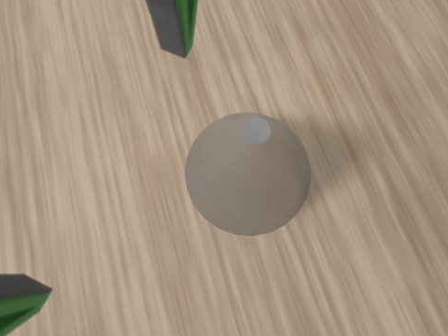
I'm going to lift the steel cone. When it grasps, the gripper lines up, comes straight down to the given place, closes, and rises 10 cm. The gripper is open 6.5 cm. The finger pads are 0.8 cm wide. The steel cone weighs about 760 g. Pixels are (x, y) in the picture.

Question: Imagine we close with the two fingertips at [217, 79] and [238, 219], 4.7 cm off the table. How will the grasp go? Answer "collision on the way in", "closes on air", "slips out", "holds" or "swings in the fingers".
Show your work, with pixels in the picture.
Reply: Way in: clear.
The fingers overlap it by 1.3 cm from their tips.
They meet a corner or a slope.
That's too steep for friction to hold.
Answer: slips out
